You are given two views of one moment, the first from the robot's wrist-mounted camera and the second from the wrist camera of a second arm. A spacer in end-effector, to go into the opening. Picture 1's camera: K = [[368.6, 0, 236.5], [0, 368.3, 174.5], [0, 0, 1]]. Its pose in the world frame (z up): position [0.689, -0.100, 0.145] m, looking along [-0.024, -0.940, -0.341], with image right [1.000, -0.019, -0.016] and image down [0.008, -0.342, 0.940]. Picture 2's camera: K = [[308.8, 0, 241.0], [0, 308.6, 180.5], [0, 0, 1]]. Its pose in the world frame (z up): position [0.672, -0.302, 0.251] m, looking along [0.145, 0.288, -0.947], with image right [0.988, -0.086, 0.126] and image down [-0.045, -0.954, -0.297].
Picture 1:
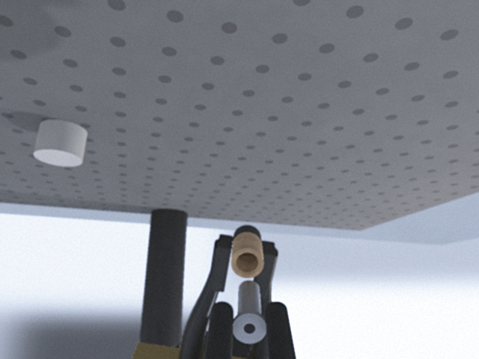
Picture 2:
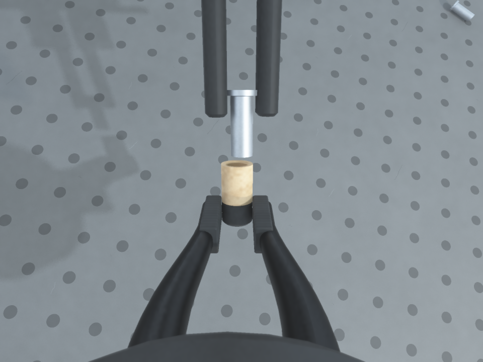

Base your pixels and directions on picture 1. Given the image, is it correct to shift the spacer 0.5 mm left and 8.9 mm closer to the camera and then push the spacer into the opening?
Yes. It's already straight, so go ahead.
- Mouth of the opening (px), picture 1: [247, 263]
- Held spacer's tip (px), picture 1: [248, 289]
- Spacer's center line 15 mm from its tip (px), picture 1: [249, 311]
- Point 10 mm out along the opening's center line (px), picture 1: [247, 275]
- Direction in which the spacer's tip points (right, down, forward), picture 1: [0.02, -0.23, 0.97]
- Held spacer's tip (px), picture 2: [241, 155]
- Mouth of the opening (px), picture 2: [236, 163]
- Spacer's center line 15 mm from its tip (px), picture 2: [241, 117]
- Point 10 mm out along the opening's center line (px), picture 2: [236, 140]
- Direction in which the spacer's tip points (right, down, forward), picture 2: [0.00, 0.96, 0.28]
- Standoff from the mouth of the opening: 5.5 mm
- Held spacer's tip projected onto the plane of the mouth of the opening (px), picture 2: [241, 168]
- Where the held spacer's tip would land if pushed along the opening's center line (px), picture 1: [248, 282]
